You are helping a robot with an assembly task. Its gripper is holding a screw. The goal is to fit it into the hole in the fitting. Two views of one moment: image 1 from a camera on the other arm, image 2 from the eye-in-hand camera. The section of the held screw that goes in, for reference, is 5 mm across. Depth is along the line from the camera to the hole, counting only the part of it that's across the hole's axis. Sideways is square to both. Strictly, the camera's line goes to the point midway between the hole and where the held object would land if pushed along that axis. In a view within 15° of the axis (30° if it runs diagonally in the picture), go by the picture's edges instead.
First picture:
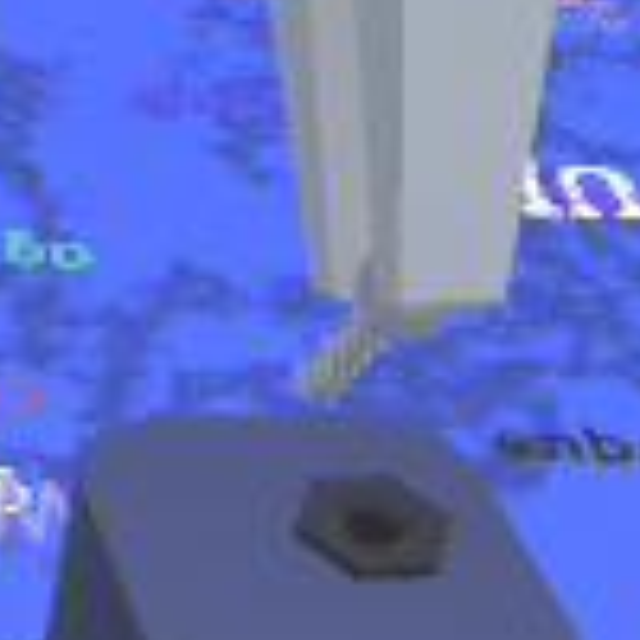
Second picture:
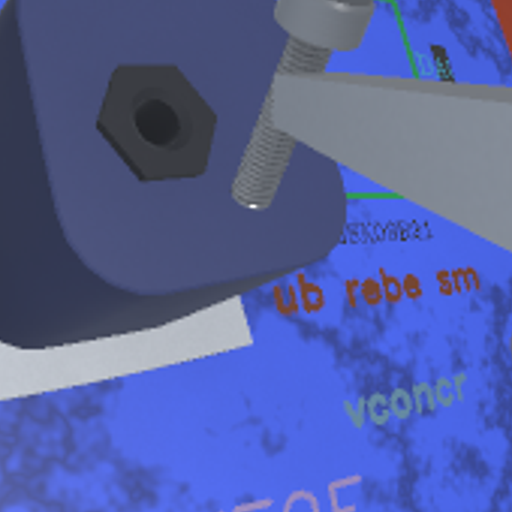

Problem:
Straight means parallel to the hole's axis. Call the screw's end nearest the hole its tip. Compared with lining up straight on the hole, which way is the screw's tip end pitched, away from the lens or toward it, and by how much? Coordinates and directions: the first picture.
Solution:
Away from the lens, 28.0°
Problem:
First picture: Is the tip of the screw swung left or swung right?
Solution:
It's swung left.
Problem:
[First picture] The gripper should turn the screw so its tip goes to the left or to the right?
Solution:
So the tip goes to the right.
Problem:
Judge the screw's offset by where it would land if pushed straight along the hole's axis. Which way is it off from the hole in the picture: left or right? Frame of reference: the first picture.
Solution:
Left
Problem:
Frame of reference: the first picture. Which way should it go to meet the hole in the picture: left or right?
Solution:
Right
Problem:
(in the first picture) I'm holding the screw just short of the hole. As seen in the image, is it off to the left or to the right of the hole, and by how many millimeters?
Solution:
To the left, 9.6 mm
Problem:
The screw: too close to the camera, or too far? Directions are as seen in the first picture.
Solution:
Too far
